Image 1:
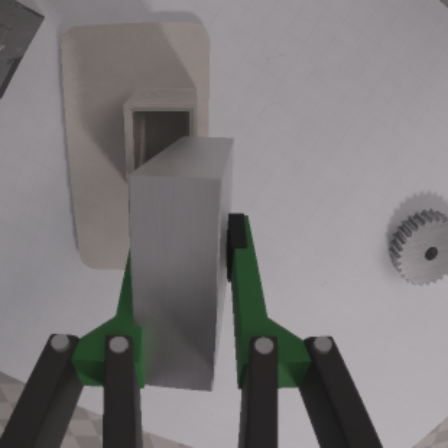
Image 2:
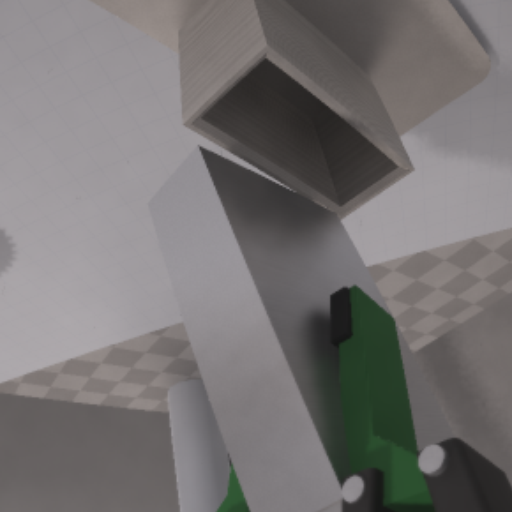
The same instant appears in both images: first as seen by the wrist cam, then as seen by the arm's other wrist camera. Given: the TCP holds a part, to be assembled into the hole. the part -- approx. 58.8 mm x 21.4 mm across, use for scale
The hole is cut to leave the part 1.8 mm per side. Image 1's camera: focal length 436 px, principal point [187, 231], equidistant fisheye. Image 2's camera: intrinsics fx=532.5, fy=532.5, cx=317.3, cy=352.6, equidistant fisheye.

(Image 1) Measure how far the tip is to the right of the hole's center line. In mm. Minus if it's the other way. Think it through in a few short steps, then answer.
Tip at [206, 204], hole at [161, 179]
Gap along the axis ≈ 12.8 mm
Pushed straight in, it lands at [206, 193]
Its miss has a component of 45.4 px to the right
Scale that way ≈ 2.18 px/mm
Offset = 45.4 / 2.18 = 20.8 mm
So: 20.8

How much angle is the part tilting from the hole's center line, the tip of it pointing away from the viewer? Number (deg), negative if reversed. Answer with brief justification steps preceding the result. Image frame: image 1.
If it were straight, the part would be seen about 23° from end-on
It's seen about 16° from end-on
Its back end leans 23 - 16 = 7° toward the viewer, so its tip points away from the viewer
So: 7

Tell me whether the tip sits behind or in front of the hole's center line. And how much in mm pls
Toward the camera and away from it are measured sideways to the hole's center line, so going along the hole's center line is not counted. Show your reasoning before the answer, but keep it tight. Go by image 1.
Image 1: tip at [206, 204], hole at [161, 179]
Image 2: tip at [251, 206], hole at [310, 146]
Let g be the gap along the axis, d the offset away from image 1's camera, and s the offset to the right in image 1
s ≈ 20.9 mm
In image 1 it looks 6.7 mm out along the axis: 0.34 g + 0.93 d - 0.14 s = 6.7
In image 2 it looks 11.5 mm out along the axis: 0.68 g - 0.66 d + 0.31 s = 11.5
Solving: g = 12.9 mm, d = 5.6 mm
So: 5.6 mm behind

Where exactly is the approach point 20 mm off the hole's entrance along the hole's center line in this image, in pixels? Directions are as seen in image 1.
[158, 195]

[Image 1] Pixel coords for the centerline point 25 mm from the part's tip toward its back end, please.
[200, 220]

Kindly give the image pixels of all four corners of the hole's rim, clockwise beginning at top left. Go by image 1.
[131, 112], [189, 112], [188, 240], [137, 239]

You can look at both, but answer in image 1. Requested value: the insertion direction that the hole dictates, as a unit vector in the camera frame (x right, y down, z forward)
[0.01, -0.44, 0.90]

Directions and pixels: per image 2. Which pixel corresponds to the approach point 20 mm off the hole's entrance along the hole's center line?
[325, 194]

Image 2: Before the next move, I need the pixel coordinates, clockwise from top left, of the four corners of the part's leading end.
[197, 144], [336, 212], [290, 253], [147, 202]

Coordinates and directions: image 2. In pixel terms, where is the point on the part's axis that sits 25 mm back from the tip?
[281, 273]

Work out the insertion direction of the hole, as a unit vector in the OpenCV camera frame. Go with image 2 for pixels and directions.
[-0.21, -0.88, 0.43]

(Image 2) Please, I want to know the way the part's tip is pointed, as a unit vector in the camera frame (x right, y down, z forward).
[-0.38, -0.84, 0.38]

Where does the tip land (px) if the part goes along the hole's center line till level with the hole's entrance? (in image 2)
[245, 176]
